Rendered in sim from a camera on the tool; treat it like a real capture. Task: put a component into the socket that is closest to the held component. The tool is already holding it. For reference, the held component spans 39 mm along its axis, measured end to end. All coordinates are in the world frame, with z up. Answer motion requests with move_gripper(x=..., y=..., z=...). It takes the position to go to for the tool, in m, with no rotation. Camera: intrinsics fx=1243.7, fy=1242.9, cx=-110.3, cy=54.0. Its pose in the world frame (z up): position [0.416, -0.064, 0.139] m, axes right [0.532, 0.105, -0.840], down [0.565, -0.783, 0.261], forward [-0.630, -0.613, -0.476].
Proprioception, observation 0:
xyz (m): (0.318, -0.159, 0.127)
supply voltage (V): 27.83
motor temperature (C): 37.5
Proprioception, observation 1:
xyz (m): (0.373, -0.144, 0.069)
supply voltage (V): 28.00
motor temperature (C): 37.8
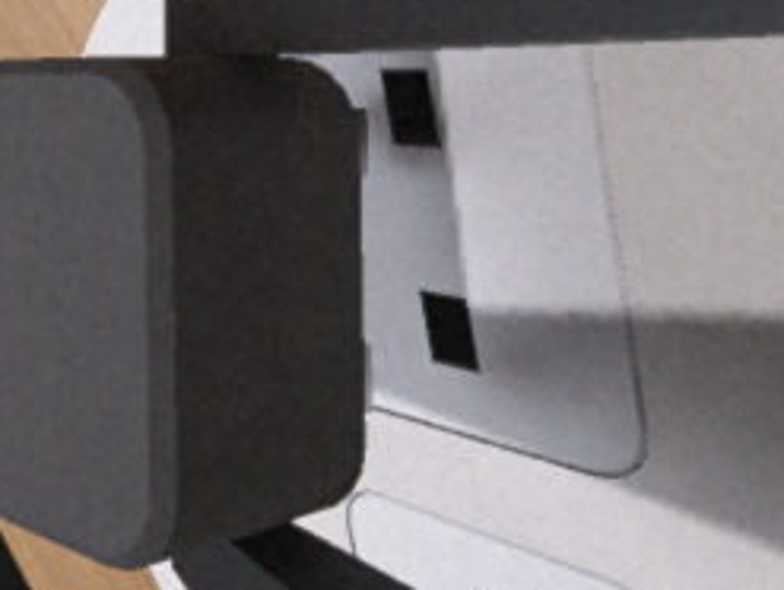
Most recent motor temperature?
37.8 C
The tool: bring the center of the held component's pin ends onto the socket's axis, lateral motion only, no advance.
move_gripper(x=0.375, y=-0.139, z=0.069)
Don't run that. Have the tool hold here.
move_gripper(x=0.373, y=-0.144, z=0.069)
